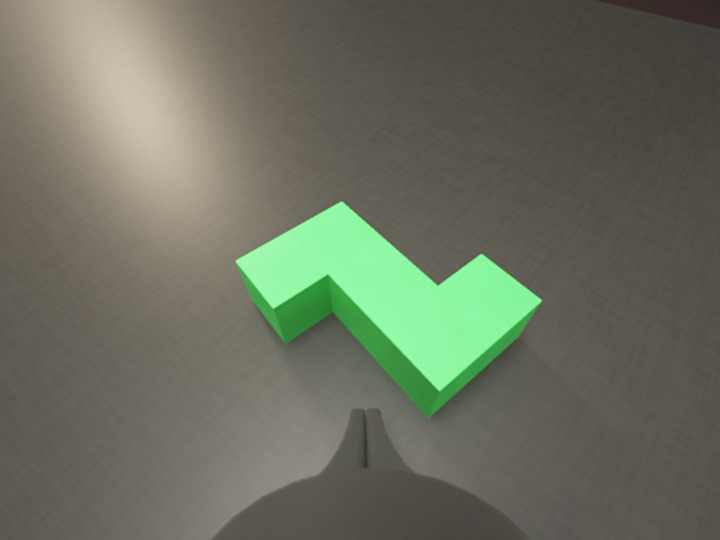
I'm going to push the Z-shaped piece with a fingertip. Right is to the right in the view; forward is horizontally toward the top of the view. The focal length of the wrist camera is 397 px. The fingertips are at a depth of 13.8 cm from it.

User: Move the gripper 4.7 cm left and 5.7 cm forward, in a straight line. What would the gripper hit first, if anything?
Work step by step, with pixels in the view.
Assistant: Path of the gripper's tip: (365, 430) to (257, 294)
Height above the table: 1.2 cm to 1.2 cm
After 4.6 cm, a finger hits the Z-shaped piece at (279, 320).
Answer: The Z-shaped piece
